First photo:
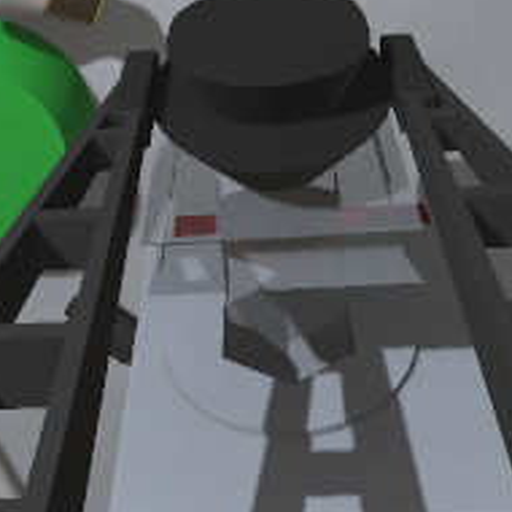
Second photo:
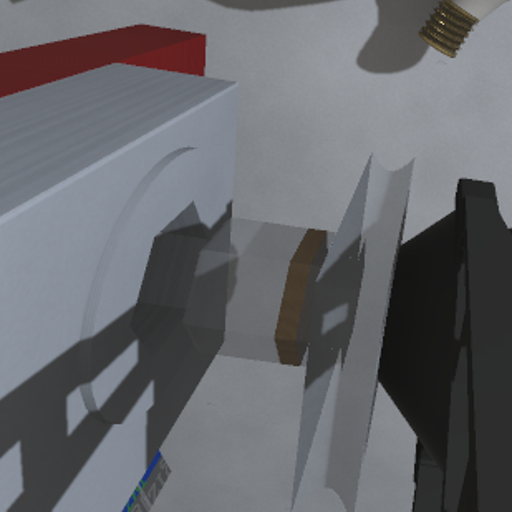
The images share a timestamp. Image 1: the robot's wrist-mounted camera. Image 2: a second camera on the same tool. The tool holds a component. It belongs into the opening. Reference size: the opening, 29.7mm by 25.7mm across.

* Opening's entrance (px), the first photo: [287, 327]
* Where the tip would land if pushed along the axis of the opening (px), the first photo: [287, 327]
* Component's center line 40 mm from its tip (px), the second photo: [414, 311]
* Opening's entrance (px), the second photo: [173, 276]
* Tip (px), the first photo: [285, 297]
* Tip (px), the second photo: [212, 282]
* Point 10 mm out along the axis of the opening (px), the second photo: [225, 284]
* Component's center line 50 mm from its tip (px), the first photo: [269, 71]
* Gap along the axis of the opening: 7.5 mm
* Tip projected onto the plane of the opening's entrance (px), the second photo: [173, 276]
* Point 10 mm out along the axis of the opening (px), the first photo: [284, 287]
